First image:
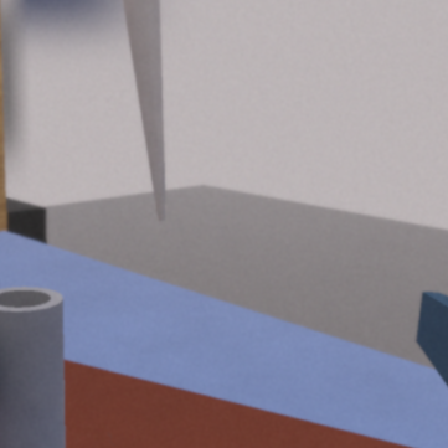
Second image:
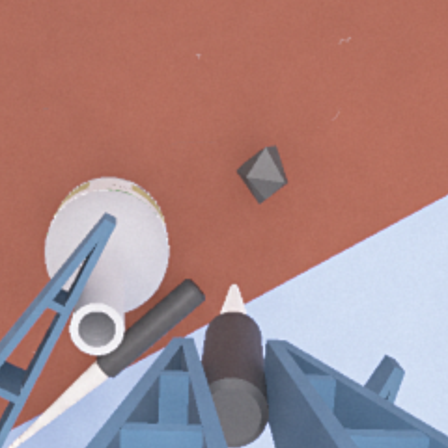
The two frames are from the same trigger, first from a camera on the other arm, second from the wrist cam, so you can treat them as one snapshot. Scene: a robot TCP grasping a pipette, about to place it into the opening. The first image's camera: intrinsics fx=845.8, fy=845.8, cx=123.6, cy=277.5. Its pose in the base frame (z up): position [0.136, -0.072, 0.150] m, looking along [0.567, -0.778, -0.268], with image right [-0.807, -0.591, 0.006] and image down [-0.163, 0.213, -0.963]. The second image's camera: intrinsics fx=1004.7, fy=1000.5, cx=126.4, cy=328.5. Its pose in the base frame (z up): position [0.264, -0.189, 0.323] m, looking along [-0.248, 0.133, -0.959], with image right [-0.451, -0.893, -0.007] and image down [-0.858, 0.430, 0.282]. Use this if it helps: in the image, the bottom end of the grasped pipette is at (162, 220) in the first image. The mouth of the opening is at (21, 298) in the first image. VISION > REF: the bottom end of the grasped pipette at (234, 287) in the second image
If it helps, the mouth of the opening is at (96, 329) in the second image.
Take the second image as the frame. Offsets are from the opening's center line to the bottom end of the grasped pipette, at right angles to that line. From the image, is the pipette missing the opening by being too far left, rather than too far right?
No
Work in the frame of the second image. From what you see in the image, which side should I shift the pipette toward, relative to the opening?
The left
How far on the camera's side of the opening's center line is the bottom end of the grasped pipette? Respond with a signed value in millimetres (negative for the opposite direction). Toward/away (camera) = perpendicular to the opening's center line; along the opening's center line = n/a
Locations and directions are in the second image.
7.7
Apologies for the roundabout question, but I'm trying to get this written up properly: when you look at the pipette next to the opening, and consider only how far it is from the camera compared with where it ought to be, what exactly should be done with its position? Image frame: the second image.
Move it farther from the camera
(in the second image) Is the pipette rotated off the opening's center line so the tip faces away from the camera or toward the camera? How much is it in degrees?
3 degrees away
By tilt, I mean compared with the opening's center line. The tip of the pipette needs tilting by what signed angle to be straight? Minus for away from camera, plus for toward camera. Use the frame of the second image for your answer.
+3°
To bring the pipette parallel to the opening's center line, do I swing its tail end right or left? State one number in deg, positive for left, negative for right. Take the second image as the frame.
-5
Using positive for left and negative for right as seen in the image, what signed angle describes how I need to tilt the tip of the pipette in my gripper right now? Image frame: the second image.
5°
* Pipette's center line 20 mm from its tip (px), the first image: (150, 95)
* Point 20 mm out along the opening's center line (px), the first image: (17, 153)
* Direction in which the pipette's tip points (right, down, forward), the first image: [0.11, 0.96, 0.27]
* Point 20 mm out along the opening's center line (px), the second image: (93, 358)
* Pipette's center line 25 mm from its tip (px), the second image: (233, 313)
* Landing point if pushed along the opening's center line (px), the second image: (231, 279)
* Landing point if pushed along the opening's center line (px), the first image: (161, 258)
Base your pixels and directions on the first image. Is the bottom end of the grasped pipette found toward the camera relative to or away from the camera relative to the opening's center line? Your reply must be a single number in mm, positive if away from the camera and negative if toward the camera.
22.1
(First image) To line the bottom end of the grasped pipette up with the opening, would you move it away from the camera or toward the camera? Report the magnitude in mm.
22.1 mm toward
